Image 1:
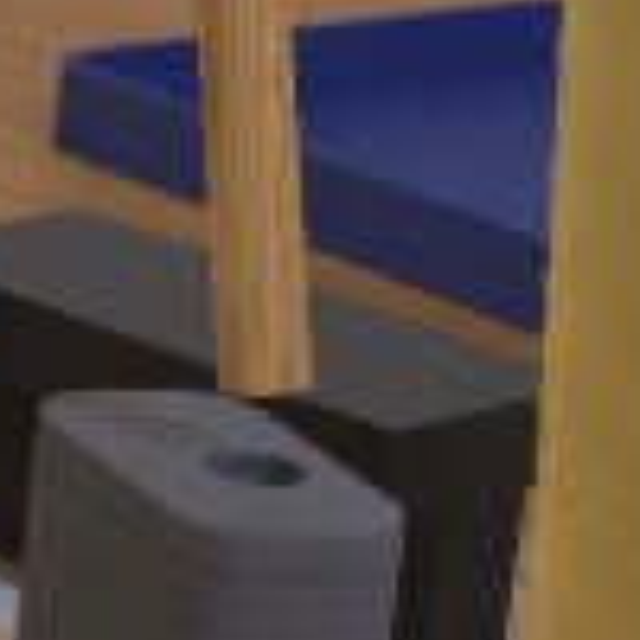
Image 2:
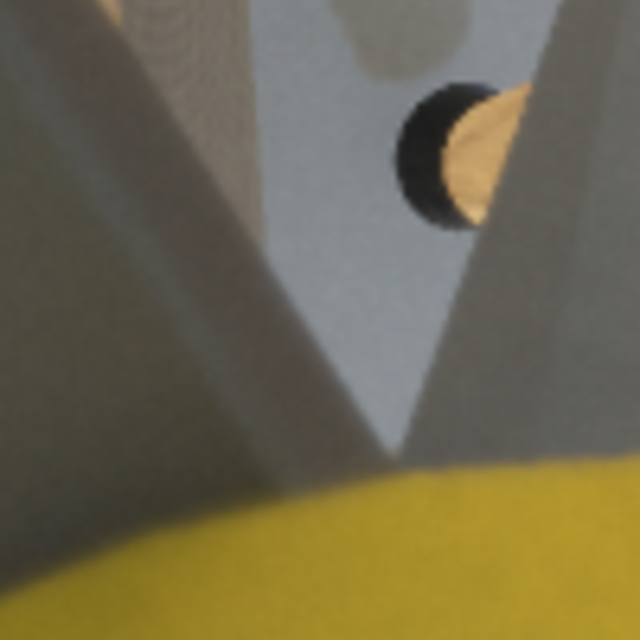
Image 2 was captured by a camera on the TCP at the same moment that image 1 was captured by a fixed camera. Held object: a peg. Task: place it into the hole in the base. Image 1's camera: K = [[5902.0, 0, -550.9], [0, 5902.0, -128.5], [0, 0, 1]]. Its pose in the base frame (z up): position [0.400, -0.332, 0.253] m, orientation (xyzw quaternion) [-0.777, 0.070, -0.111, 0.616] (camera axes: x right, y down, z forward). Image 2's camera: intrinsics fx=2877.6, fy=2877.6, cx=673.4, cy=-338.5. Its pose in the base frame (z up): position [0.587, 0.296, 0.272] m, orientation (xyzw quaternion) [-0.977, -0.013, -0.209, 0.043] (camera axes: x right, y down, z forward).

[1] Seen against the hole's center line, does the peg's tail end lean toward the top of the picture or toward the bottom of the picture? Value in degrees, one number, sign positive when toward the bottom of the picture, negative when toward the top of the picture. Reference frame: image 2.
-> -8
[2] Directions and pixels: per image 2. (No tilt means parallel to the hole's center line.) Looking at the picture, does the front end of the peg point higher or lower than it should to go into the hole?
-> lower
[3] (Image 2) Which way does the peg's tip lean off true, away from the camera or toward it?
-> Away
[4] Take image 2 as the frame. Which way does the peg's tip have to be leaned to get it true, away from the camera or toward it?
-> Toward
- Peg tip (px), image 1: (265, 387)
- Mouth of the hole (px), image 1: (255, 468)
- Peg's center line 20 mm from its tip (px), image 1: (255, 217)
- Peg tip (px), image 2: (509, 164)
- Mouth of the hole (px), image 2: (465, 156)
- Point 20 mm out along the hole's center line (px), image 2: (554, 177)
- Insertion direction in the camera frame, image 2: [-0.41, 0.08, 0.91]
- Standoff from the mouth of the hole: 9.8 mm
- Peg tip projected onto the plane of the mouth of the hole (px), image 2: (467, 155)
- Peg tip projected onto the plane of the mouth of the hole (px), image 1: (255, 468)
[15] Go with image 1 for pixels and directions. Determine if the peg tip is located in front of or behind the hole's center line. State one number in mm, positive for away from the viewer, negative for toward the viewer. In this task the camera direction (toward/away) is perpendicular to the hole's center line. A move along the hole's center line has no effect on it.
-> +0.2
